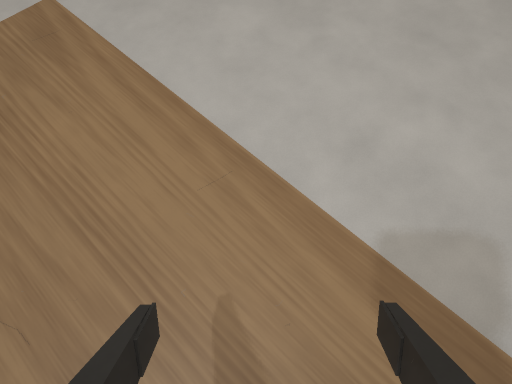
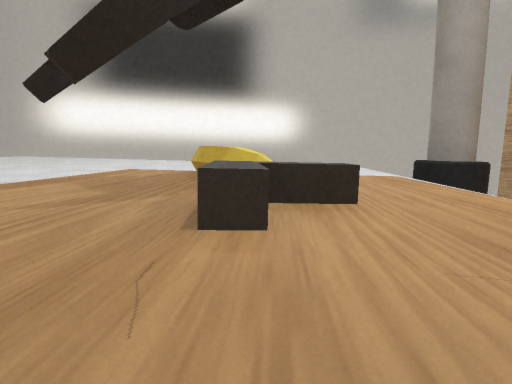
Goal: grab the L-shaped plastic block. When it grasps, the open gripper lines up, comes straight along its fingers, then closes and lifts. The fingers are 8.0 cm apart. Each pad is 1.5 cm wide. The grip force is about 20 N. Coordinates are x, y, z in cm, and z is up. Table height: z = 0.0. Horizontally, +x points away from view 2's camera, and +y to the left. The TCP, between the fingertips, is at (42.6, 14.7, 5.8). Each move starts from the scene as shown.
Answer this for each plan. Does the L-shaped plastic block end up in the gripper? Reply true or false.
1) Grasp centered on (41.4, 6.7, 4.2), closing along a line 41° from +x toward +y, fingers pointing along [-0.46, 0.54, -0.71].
false
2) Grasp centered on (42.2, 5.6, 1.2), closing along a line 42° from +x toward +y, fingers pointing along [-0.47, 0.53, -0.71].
true
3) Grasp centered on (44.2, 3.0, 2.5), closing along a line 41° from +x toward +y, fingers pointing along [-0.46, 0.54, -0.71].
false
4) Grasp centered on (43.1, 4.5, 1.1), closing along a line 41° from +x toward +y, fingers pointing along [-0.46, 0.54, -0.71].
true
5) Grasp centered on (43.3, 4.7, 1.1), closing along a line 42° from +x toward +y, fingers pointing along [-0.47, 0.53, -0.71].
true
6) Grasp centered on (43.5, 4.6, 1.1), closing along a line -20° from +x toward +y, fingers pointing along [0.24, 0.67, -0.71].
false
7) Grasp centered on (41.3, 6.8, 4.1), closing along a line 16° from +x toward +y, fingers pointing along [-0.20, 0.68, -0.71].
false
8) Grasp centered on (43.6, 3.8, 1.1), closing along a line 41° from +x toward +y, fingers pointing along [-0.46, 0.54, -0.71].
true
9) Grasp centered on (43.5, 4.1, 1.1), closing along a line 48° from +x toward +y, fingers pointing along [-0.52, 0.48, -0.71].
true
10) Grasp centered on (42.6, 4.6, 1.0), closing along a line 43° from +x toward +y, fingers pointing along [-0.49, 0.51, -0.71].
true
